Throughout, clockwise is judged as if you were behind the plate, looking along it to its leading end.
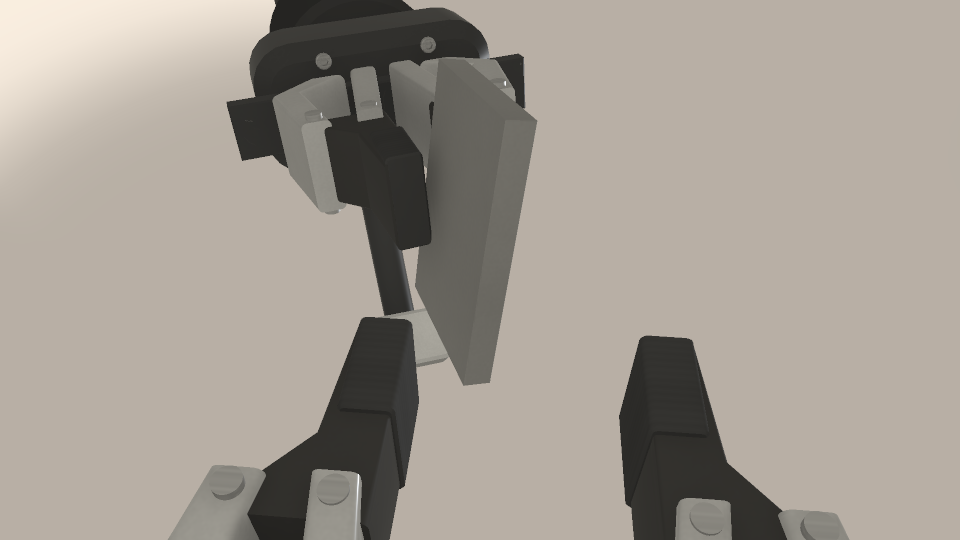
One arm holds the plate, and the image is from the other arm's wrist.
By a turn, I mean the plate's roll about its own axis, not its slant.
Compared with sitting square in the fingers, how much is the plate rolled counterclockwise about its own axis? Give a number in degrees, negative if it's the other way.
12.0
